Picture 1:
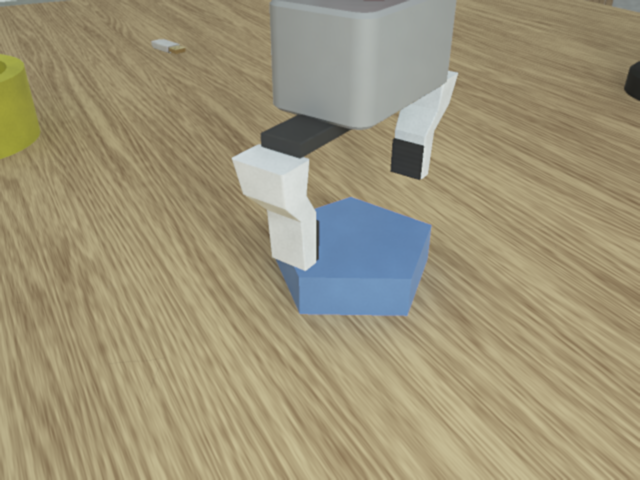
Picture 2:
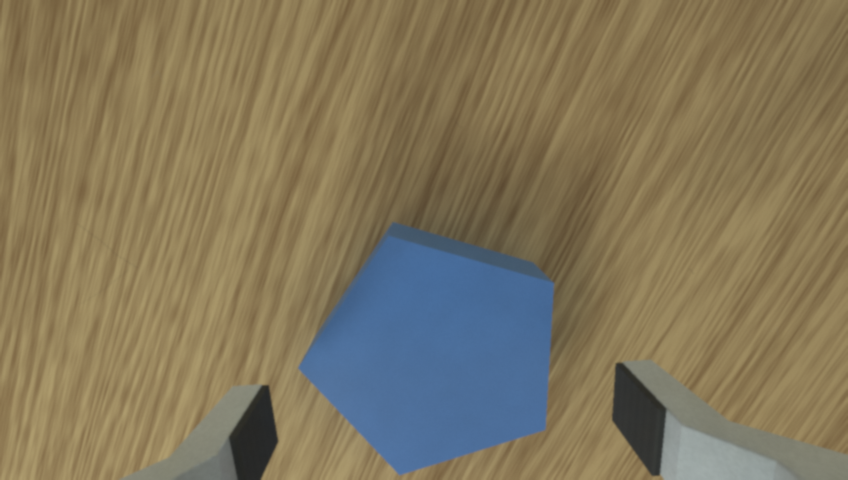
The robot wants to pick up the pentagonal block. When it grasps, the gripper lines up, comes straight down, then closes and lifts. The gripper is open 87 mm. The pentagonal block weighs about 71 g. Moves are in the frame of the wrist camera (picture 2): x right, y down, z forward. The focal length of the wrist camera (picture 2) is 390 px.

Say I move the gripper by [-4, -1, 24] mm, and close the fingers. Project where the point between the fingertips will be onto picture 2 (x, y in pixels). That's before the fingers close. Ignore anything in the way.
[426, 368]

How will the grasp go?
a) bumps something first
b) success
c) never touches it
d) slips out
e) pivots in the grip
b
